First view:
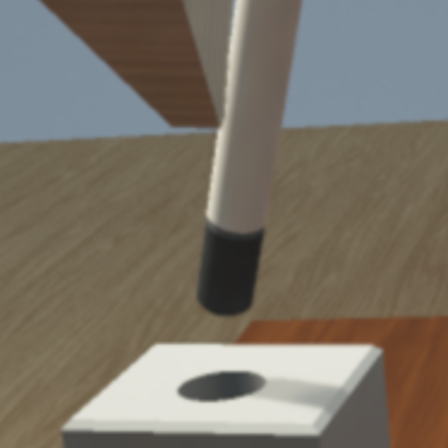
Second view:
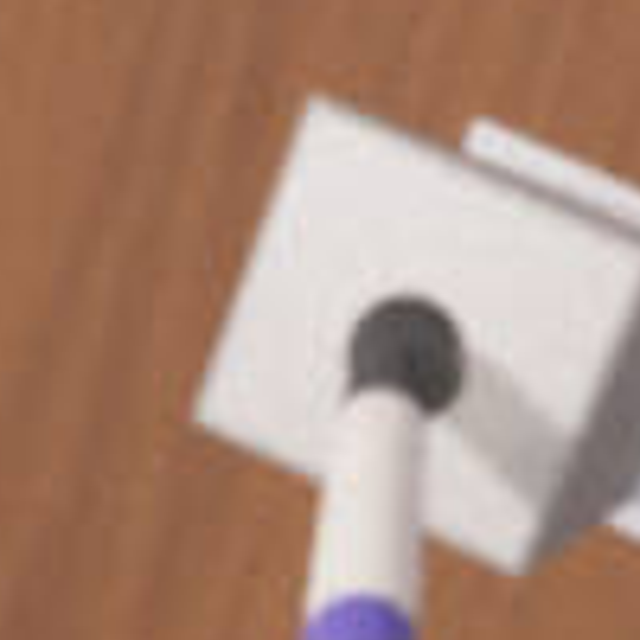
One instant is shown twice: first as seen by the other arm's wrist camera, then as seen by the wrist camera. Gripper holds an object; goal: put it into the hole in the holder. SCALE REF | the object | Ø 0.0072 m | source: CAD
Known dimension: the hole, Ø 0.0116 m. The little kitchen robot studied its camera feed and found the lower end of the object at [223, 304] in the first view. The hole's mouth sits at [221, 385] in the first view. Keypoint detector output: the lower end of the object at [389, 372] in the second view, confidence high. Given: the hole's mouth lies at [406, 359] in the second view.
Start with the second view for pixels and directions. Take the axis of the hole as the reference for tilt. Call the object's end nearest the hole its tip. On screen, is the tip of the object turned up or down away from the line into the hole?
up
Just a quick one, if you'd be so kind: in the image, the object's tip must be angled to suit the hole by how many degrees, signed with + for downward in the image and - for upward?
+20°
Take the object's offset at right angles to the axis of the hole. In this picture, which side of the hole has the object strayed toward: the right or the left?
It has strayed toward the right.
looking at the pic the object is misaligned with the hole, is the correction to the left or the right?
to the left
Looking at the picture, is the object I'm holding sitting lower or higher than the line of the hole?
lower
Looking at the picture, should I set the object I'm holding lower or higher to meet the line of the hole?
higher
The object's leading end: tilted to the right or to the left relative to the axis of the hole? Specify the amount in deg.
Left, 12°
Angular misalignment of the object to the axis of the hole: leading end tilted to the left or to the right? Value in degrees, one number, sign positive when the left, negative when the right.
12
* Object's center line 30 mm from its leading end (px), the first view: [255, 93]
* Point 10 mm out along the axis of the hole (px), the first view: [212, 311]
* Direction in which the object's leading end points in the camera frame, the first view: [-0.16, 0.78, 0.61]
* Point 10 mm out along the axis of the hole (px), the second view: [375, 361]
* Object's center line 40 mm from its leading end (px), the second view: [365, 601]
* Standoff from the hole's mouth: 11 mm
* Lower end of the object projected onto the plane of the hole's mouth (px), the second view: [421, 369]
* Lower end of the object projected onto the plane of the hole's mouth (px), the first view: [233, 386]
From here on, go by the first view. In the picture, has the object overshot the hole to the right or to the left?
It has overshot to the right.
